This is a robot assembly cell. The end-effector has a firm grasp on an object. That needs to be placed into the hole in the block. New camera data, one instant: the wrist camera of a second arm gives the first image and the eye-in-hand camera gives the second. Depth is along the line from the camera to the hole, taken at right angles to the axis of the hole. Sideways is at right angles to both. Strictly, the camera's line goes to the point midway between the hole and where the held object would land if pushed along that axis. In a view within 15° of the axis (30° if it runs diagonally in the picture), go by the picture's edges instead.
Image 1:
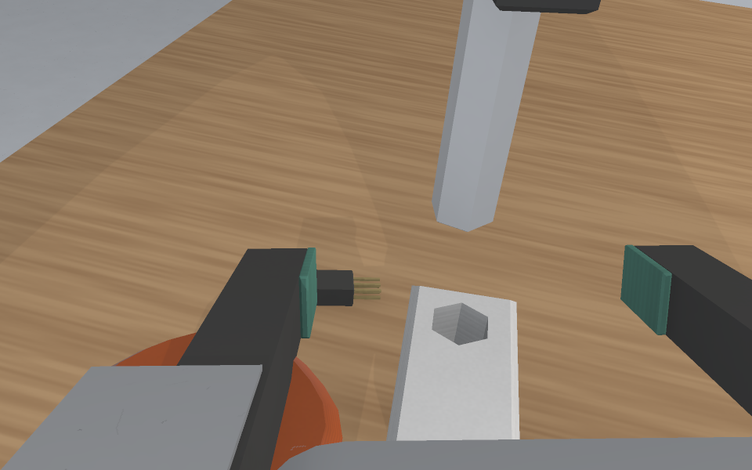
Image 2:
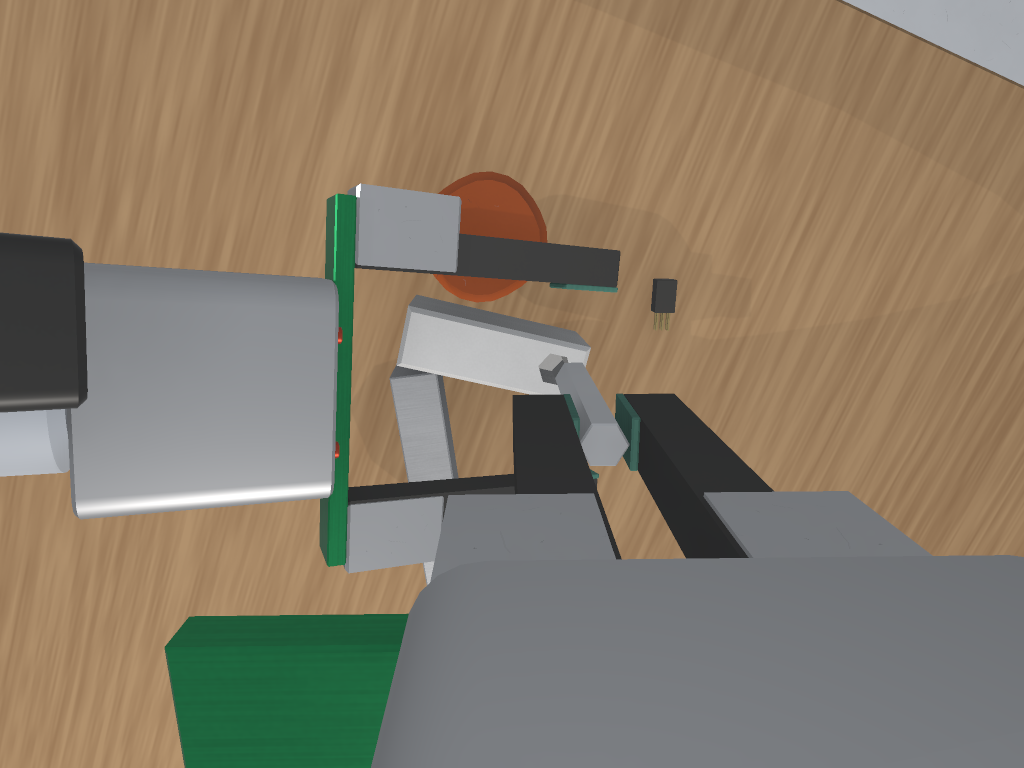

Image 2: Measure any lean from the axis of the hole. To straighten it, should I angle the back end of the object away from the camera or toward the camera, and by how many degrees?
Away from the camera, 2 degrees
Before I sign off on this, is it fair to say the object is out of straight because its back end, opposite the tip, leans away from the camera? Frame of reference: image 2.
No
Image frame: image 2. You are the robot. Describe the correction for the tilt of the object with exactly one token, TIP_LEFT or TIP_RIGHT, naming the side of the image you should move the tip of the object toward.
TIP_LEFT
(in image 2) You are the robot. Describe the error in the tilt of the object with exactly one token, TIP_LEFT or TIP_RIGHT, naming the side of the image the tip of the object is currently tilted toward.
TIP_RIGHT
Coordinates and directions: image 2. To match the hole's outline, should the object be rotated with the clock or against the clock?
with
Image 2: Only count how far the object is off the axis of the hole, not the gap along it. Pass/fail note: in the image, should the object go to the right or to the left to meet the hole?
To the left
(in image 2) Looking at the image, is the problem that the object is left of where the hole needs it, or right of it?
It's right of it.
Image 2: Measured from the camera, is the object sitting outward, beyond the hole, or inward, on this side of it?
Inward
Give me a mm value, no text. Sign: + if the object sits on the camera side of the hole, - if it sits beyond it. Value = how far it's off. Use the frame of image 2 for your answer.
1.3
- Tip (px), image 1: x=461, y=213
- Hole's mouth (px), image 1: x=460, y=323
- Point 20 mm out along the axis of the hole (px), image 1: x=476, y=244
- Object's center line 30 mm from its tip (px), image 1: x=490, y=63
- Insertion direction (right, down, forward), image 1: [-0.08, 0.81, 0.58]
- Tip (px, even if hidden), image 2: x=573, y=377
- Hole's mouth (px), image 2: x=554, y=369
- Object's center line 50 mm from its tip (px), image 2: x=594, y=423
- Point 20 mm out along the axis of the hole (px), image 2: x=562, y=383
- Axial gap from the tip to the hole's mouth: 2.53 cm
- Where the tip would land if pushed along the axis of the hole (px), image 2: x=562, y=361
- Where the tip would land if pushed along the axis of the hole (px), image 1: x=442, y=314
